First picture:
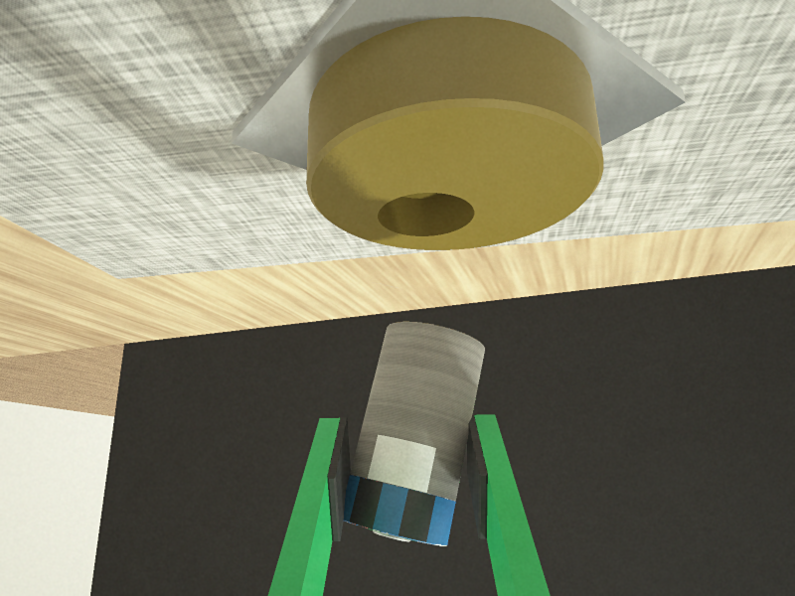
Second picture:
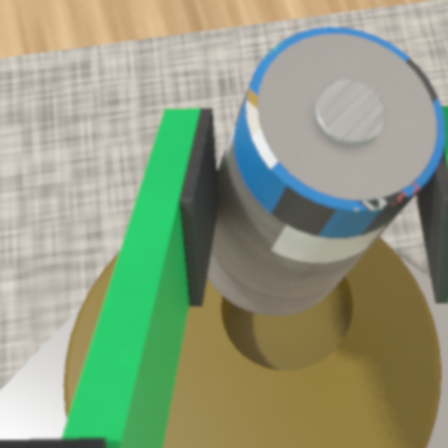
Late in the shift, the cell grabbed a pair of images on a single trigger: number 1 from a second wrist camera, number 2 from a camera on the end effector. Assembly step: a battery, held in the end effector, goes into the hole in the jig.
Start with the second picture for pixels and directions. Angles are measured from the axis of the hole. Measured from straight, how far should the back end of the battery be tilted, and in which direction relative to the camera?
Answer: 3°, away from the camera
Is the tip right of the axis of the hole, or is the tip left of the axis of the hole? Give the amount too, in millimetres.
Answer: 2 mm left
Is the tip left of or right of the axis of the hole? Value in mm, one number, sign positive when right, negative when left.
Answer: -2
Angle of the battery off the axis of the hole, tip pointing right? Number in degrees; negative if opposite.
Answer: -14
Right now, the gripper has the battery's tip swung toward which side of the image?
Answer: Left
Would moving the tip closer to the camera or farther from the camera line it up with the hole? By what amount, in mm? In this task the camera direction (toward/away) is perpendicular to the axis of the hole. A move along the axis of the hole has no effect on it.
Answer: 1 mm closer
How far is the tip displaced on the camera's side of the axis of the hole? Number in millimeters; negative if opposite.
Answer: -1
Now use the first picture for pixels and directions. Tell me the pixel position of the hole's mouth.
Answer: (425, 216)
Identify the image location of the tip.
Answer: (435, 338)
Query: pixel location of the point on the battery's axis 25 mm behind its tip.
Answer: (419, 413)
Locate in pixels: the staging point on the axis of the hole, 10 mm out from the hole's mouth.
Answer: (426, 242)
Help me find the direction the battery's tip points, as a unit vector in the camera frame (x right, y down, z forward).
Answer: [0.23, -0.92, 0.32]
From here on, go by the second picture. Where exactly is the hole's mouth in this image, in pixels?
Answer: (287, 304)
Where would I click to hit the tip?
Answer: (272, 241)
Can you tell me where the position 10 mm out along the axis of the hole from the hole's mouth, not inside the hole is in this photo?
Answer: (285, 293)
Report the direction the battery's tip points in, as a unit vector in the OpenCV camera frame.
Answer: [-0.26, 0.41, 0.87]
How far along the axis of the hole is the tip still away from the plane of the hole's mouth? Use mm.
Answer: 45 mm
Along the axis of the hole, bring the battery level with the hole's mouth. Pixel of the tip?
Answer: (280, 303)
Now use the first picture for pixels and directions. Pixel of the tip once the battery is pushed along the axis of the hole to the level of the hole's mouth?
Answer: (430, 216)
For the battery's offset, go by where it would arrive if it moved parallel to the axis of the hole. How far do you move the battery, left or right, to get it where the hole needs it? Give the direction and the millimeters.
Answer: 2 mm left
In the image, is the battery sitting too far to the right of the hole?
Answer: Yes
